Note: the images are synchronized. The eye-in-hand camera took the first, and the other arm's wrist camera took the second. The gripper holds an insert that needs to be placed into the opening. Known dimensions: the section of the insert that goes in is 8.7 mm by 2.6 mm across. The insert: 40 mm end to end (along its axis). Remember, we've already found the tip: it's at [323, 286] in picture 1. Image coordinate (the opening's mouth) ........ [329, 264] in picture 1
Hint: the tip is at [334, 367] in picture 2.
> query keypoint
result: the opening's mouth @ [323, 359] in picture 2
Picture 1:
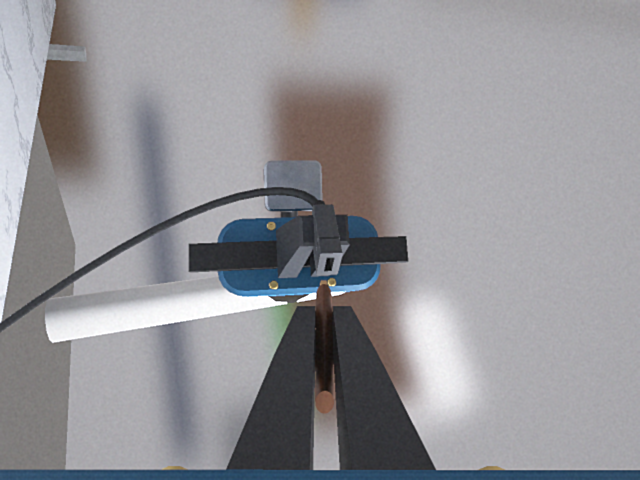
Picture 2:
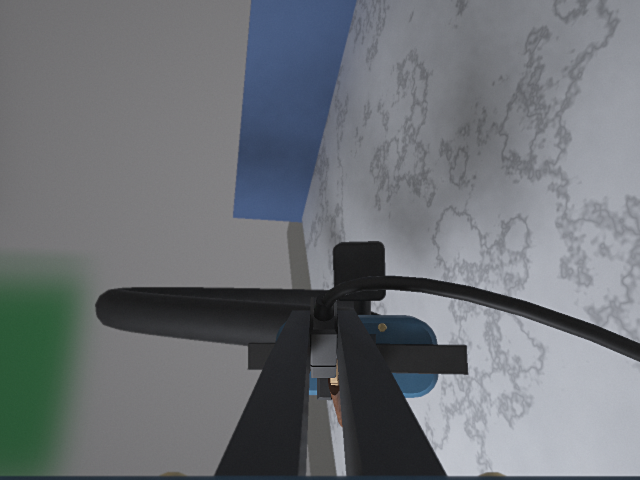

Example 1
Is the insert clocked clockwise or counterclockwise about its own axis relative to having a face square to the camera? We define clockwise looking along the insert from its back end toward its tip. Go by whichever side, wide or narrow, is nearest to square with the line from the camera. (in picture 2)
Counterclockwise
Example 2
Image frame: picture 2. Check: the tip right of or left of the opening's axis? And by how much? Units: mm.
Right, 4 mm
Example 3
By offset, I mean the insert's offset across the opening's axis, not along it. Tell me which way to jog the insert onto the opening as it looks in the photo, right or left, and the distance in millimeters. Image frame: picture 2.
Left, 4 millimeters
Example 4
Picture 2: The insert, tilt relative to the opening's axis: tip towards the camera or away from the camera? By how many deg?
Towards, 7 degrees
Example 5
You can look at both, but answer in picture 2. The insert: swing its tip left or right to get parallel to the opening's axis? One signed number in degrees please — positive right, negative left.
7
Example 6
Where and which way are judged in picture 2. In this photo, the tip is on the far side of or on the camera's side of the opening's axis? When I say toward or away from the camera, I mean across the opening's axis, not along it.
Far side
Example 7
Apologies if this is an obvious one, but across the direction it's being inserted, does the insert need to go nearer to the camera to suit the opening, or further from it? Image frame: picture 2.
nearer
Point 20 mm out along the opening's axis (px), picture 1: [337, 313]
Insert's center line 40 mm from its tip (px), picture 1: [324, 402]
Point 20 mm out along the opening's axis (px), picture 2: [322, 390]
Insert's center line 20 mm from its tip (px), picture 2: [339, 390]
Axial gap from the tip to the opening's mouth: 12 mm
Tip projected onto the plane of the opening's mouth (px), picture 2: [334, 348]
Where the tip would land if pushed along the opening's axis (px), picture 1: [319, 258]
